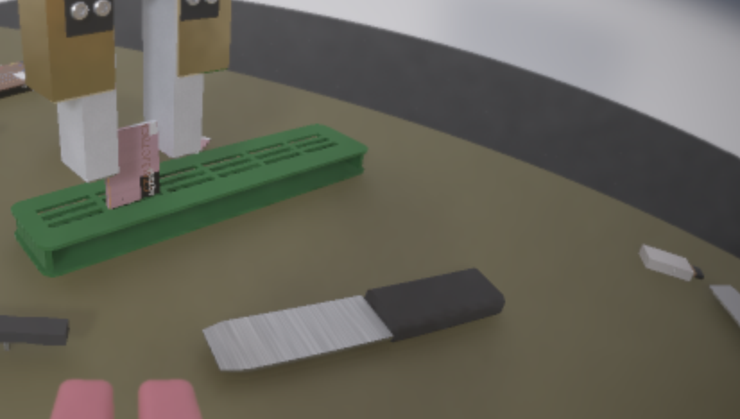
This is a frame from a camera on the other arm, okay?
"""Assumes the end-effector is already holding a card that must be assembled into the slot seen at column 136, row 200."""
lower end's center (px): (134, 200)
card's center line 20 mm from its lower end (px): (131, 155)
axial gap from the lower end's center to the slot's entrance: 6.8 mm
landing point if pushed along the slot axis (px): (134, 214)
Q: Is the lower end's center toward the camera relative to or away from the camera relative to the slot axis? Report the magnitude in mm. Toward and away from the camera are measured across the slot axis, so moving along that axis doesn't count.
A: 12.1 mm toward
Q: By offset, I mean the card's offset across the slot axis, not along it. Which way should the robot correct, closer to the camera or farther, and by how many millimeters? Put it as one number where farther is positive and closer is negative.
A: +12.1 mm
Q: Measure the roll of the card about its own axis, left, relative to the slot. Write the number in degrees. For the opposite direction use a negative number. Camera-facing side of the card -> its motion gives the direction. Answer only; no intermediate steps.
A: -1
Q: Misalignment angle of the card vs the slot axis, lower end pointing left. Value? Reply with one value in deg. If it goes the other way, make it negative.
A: -2
